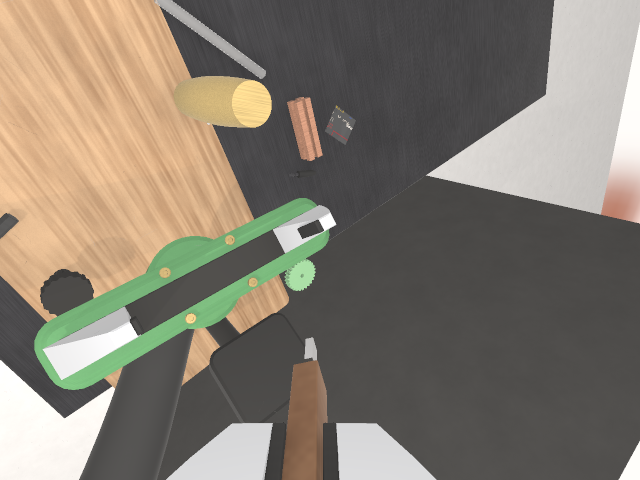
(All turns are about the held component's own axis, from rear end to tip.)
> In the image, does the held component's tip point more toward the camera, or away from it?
away

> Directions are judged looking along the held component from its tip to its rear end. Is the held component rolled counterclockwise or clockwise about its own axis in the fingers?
clockwise

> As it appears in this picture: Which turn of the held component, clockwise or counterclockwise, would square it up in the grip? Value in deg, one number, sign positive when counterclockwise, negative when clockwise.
-13.8
